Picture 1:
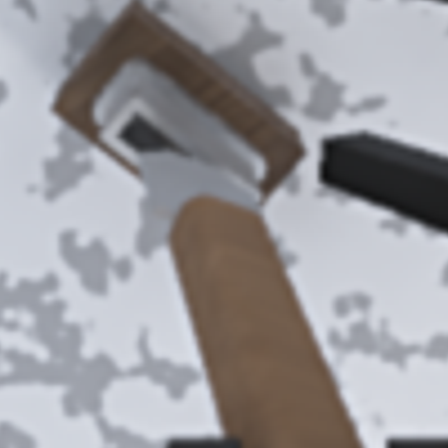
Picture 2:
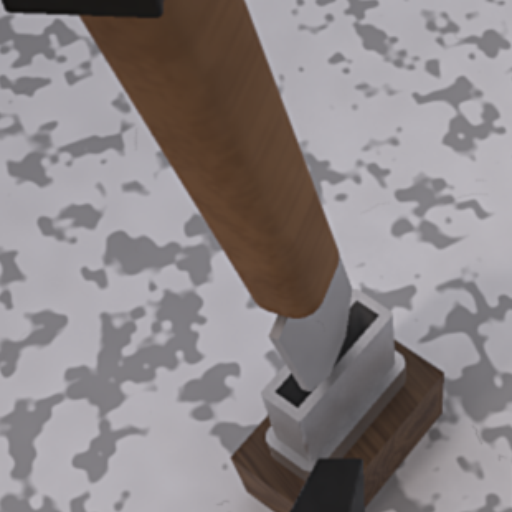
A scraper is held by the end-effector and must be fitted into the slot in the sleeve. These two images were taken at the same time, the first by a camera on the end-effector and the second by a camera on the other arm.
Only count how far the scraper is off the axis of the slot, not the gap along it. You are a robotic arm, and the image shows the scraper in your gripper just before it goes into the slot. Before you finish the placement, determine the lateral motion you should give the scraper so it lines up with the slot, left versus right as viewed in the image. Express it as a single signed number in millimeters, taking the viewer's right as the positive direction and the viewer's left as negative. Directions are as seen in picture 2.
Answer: -1 mm

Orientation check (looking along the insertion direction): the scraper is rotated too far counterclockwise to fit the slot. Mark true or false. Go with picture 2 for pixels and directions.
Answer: True

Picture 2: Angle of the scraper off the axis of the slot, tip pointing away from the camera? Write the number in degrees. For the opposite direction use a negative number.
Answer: 5

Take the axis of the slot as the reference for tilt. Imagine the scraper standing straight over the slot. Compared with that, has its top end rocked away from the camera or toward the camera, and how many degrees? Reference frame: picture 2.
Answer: Toward the camera, 5 degrees.

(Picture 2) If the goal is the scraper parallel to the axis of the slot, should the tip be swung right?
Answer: No

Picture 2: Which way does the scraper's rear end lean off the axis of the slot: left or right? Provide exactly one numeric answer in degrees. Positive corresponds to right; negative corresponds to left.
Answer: -7

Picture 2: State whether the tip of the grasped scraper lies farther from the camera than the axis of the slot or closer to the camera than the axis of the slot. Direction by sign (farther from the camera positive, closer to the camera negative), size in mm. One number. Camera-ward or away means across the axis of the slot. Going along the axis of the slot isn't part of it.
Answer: -2
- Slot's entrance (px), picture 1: [181, 167]
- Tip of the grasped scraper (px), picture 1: [190, 161]
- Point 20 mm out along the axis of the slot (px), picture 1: [183, 198]
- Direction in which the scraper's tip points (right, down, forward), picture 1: [-0.19, -0.50, 0.85]
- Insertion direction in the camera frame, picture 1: [-0.09, -0.41, 0.91]
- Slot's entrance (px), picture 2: [327, 352]
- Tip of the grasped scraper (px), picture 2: [335, 355]
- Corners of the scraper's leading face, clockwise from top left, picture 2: [341, 335], [345, 336], [329, 375], [325, 374]
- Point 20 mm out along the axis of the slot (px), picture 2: [317, 296]
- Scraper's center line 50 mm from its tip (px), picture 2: [268, 217]
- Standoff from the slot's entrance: 2 mm
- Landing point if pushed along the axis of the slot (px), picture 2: [336, 359]
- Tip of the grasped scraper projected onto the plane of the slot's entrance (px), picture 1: [189, 158]

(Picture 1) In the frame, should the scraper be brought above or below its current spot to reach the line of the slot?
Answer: Below

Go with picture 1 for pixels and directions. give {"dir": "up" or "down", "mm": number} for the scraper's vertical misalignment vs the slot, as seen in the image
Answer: {"dir": "up", "mm": 2}
